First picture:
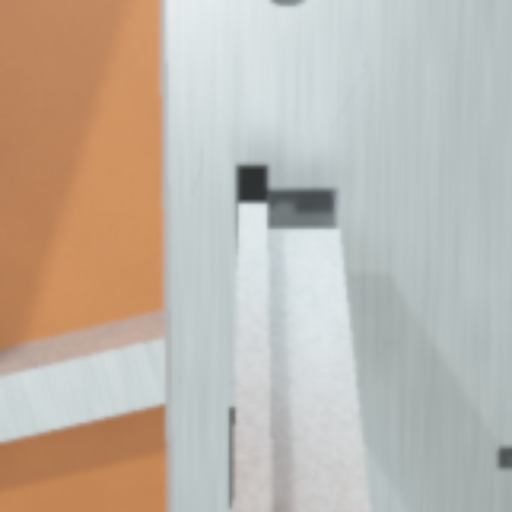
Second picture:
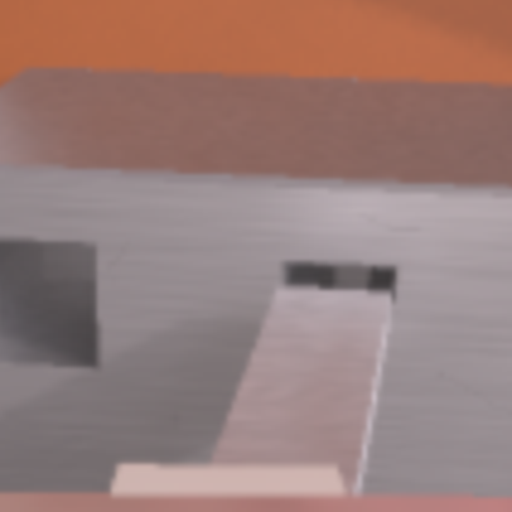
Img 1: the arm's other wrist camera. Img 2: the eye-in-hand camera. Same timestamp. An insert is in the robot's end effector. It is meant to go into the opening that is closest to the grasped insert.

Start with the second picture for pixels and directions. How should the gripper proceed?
It's lined up and straight, so slide it straight in.
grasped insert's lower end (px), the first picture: (289, 249)
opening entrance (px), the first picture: (287, 212)
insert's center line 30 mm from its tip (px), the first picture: (298, 457)
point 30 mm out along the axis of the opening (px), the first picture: (295, 399)
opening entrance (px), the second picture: (336, 319)
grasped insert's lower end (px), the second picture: (332, 342)
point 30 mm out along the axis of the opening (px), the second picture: (307, 423)
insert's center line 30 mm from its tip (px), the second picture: (303, 455)
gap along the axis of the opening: 7.4 mm
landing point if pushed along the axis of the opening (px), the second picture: (338, 319)
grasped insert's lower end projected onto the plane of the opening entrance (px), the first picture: (287, 210)
